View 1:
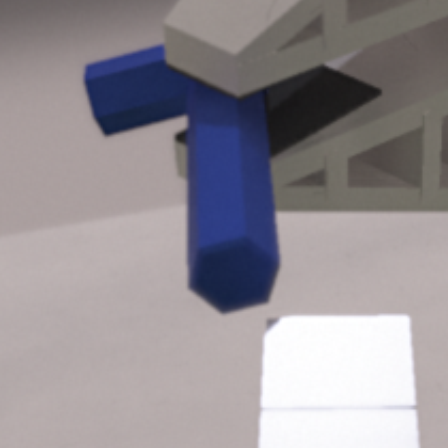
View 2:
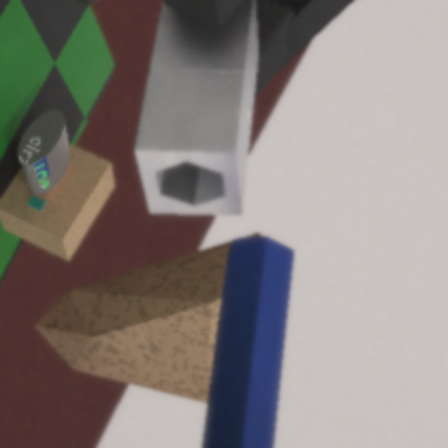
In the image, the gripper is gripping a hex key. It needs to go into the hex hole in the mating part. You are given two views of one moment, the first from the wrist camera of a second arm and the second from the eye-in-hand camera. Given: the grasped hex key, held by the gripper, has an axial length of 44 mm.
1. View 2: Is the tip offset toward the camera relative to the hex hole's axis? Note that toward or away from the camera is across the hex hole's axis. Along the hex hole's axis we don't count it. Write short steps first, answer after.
View 2: tip at [261, 249], hex hole at [190, 184]
View 1: tip at [234, 279], hex hole at [338, 366]
Let g be the gap along the axis, d the offset away from view 2's camera, and s the offset to the right in view 2
s ≈ 8.1 mm
In view 2 it looks 6.0 mm out along the axis: 0.82 g + 0.57 d - 0.03 s = 6.0
In view 1 it looks -8.3 mm across the axis (right is positive): -0.99 d - 0.13 s = -8.3
Solving: g = 2.5 mm, d = 7.3 mm
So: No

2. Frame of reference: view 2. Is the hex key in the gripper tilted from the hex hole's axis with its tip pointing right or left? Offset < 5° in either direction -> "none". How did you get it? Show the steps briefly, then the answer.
Tip at [261, 249]
20 mm back along its center line: [239, 426]
If it were straight, that would be at [249, 421]
The difference has a component of 9.0 px left
At about 10.01 px/mm, that's 9.0 / 10.01 = 0.9 mm
Its rear end leans asin(0.9 / 20) = 3° that way, so its tip points right
So: none

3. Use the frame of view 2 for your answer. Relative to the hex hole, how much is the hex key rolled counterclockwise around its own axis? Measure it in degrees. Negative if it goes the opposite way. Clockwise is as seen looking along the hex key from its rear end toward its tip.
-13

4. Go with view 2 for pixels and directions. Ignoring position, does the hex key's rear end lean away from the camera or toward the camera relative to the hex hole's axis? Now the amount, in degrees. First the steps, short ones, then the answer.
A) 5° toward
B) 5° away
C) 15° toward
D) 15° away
Tip at [261, 249]
20 mm back along its center line: [239, 426]
If it were straight, that would be at [249, 421]
The difference has a component of 6.6 px away from the camera
At about 3.63 px/mm, that's 6.6 / 3.63 = 1.8 mm
Its rear end leans asin(1.8 / 20) = 5° that way, so its tip points toward the camera
So: B
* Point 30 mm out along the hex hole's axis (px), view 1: [335, 167]
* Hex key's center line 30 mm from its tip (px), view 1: [224, 109]
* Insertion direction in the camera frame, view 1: [0.01, 0.61, -0.79]
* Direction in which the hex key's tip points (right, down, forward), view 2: [0.06, -0.87, 0.48]
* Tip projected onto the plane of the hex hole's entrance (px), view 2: [262, 229]
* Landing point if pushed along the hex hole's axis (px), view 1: [232, 298]

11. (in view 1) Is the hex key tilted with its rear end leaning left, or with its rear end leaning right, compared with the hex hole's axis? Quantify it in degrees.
Left, 5°

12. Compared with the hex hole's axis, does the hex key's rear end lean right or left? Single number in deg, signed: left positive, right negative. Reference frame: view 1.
5
